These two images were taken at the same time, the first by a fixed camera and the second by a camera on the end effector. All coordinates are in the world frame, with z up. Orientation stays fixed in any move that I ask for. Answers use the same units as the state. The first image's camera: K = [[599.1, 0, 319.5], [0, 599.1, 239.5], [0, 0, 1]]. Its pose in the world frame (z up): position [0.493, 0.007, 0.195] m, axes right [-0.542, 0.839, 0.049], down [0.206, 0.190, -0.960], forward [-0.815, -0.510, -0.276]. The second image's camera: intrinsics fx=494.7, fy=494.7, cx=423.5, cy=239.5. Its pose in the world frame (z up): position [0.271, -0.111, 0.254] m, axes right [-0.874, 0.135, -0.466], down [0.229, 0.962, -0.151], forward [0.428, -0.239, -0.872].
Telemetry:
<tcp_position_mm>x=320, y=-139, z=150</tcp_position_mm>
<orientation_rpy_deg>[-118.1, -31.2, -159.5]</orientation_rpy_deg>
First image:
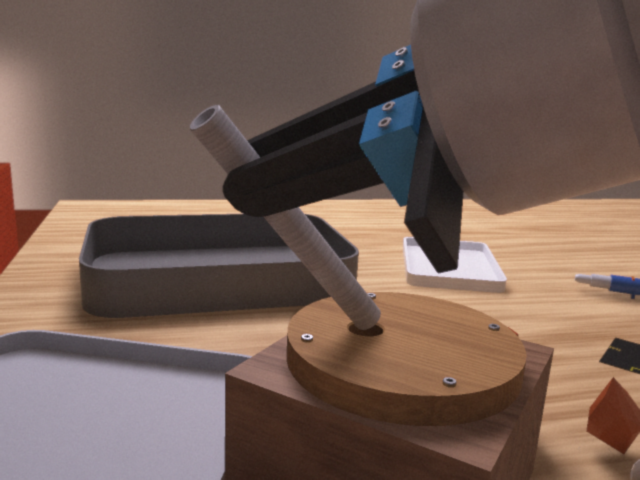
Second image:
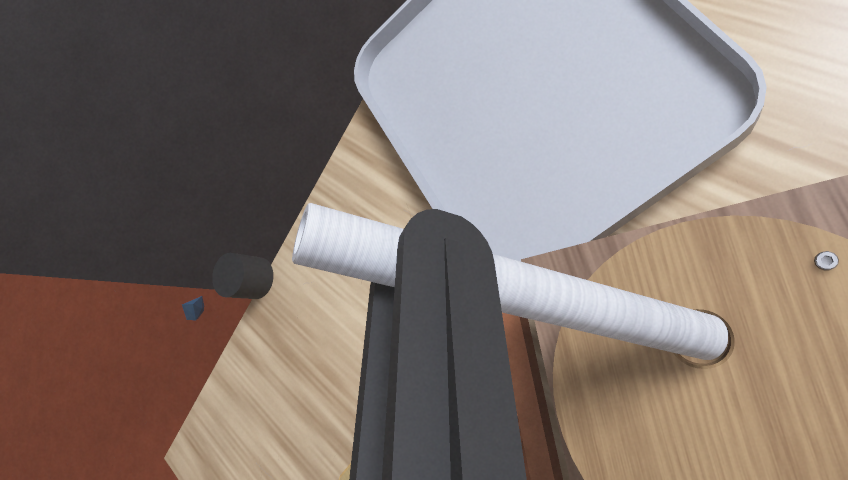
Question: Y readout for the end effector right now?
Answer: -139
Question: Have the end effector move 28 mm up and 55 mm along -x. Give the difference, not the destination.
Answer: x=-55, y=0, z=28
